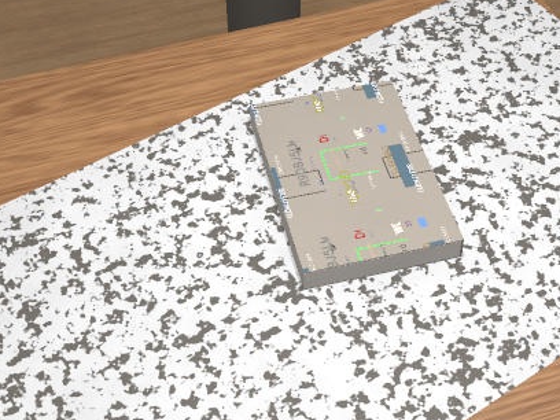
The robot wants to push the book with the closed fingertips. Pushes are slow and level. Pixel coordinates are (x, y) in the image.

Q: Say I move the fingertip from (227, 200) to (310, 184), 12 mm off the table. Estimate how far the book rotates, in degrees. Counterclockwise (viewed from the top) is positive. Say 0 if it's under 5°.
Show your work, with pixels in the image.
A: In the image, it goes mostly right.
The center of mass is at (350, 177).
The push's line passes through the center of mass.
Pushing right, through the center of mass, slides it with almost no turn.
Answer: 0
